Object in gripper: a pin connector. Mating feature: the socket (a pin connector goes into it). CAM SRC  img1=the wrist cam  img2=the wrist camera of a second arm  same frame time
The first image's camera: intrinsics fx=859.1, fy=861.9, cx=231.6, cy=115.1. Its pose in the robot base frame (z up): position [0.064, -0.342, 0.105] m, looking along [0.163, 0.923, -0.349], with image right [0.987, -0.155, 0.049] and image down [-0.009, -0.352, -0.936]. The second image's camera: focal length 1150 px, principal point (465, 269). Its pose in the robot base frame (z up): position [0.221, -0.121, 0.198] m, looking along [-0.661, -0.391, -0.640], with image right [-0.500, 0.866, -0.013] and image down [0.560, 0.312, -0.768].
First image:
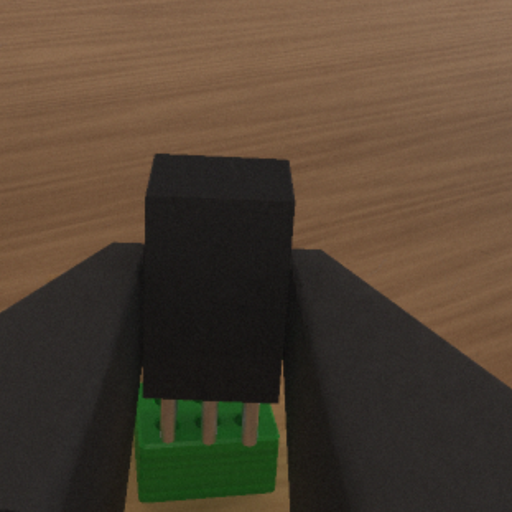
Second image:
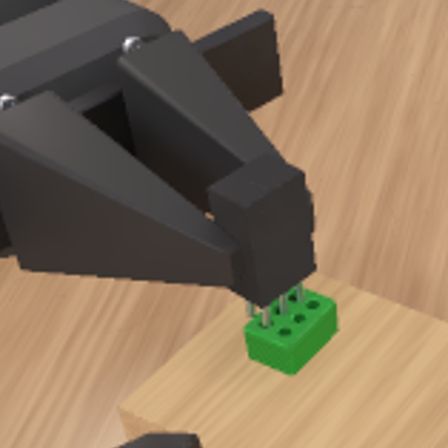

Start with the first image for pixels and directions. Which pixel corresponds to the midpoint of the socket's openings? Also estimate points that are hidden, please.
(204, 407)

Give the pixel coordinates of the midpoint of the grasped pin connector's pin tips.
(209, 425)

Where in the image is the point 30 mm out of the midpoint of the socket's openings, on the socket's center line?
(214, 202)

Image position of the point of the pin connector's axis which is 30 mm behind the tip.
(219, 215)

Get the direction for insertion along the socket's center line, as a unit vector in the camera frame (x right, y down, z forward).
[-0.05, 0.94, 0.35]

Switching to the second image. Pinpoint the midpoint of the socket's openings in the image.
(289, 313)

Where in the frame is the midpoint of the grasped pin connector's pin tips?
(276, 307)

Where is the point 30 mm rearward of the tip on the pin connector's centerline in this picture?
(259, 198)

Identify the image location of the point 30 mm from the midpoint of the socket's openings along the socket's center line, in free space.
(273, 204)

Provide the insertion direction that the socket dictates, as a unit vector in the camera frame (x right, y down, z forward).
[0.01, 0.77, 0.64]

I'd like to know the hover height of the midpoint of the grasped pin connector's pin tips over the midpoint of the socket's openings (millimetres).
0 mm

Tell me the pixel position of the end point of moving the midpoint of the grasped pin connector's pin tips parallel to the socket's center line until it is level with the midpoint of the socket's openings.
(276, 308)

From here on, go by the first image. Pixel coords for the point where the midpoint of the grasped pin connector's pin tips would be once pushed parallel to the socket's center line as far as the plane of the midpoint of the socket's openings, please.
(209, 426)

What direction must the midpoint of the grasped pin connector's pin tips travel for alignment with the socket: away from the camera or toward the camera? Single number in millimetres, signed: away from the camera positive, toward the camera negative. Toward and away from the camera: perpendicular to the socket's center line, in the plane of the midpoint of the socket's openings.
4

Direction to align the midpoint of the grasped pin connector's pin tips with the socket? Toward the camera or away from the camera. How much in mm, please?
away, 4 mm

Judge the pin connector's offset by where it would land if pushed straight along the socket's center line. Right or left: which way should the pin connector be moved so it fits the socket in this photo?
left

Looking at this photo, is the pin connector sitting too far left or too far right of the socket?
It's sitting too far right.

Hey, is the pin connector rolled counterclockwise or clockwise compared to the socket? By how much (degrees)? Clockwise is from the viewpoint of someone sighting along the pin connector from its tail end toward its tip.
clockwise, 9 degrees

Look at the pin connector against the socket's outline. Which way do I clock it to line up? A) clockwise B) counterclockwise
B

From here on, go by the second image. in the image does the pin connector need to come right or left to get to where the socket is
right

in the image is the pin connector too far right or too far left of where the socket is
too far left
